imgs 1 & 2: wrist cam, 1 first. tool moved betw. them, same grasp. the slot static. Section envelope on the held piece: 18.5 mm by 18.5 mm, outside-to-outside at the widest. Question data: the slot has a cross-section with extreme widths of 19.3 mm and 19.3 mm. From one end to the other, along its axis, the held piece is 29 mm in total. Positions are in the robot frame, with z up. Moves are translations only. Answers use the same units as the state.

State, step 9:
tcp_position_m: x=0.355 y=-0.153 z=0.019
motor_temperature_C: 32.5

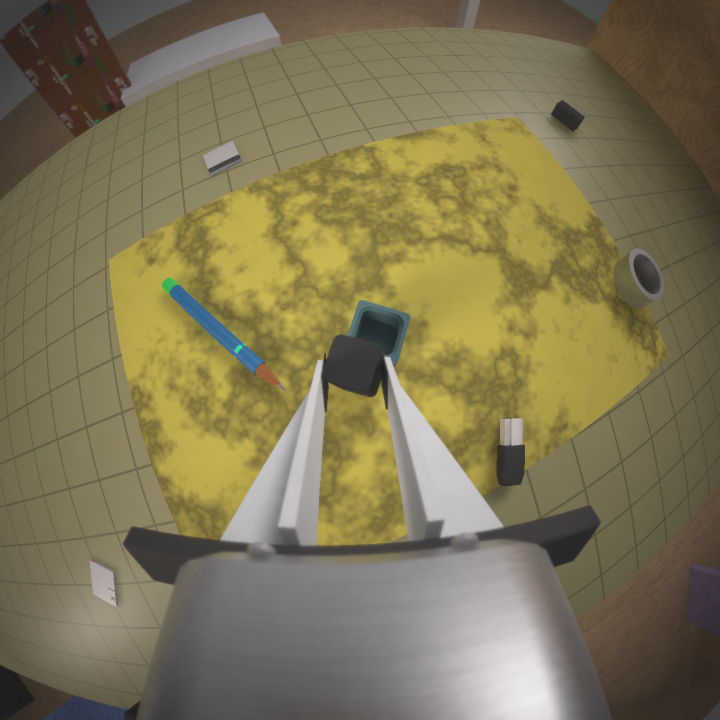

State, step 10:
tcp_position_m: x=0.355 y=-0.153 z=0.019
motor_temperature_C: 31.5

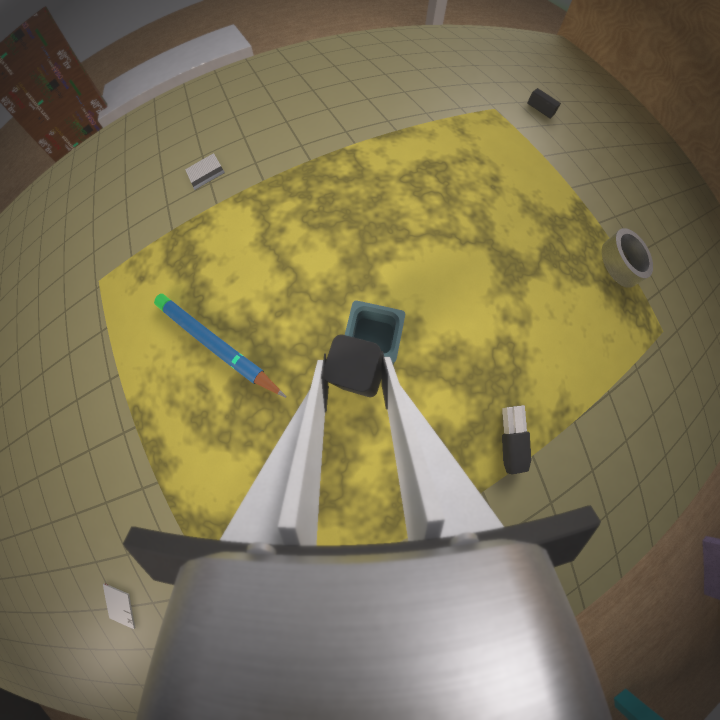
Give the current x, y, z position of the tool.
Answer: x=0.355 y=-0.153 z=0.019
